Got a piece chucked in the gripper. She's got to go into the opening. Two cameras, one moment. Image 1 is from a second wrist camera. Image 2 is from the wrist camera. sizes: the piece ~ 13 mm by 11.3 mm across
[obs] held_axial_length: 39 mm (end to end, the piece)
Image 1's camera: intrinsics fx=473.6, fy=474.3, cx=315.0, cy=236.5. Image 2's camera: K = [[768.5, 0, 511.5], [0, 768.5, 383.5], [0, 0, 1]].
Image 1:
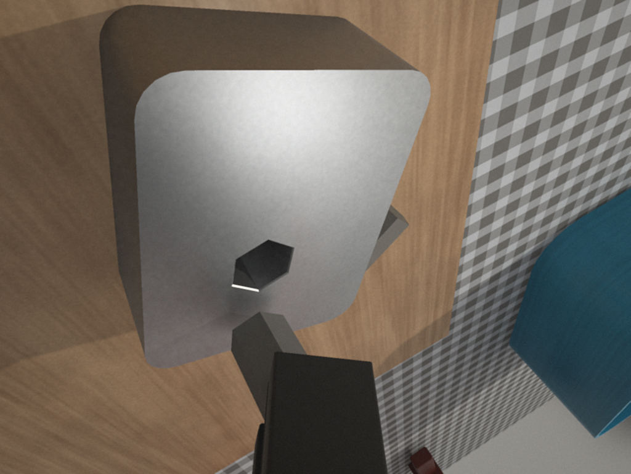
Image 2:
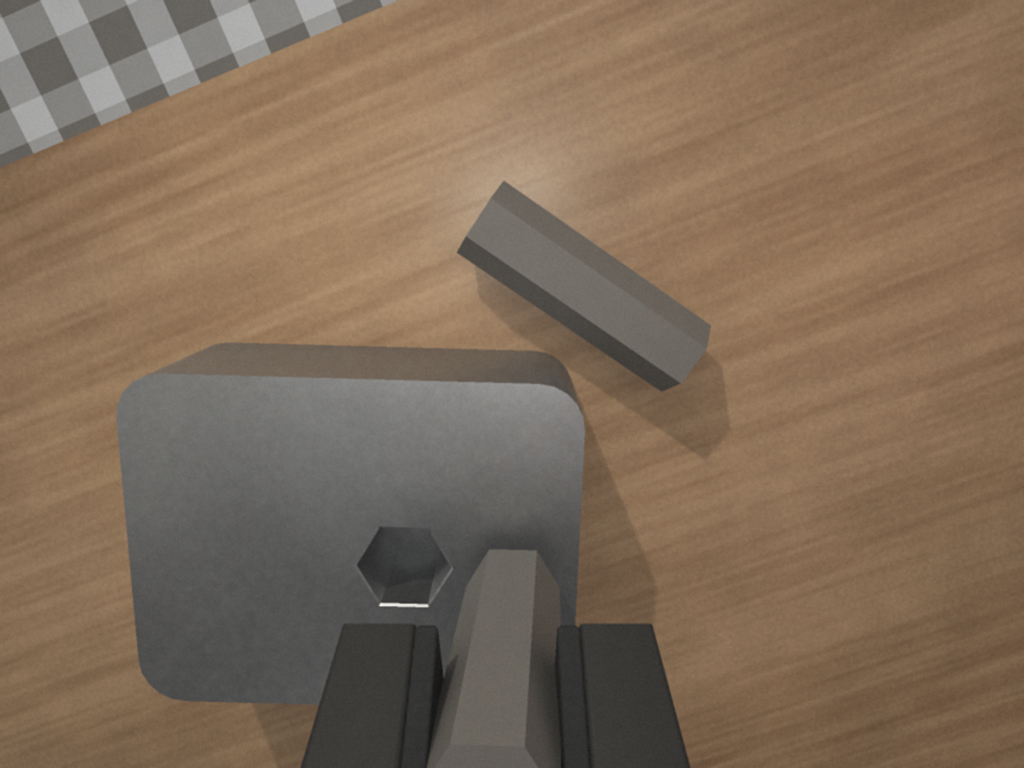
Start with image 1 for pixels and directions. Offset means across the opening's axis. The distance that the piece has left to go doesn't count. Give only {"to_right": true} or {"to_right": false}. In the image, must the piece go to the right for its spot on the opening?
{"to_right": true}
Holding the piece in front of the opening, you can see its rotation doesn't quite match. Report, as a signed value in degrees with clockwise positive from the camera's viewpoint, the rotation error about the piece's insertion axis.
-2 degrees
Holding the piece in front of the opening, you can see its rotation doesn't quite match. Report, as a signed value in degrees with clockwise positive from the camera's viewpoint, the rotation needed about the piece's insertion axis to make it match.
+2 degrees
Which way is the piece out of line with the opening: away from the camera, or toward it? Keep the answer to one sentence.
It is out of line away from the camera.
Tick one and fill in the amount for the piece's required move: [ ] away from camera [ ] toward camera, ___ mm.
Toward camera, 13.9 mm
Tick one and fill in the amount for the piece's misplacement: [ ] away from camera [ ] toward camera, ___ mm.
Away from camera, 13.9 mm
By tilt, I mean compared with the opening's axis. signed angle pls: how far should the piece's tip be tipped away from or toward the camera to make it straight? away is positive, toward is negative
-3°
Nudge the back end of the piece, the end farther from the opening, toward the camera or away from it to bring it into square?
Away from it
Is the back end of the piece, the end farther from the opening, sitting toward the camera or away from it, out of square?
Toward the camera
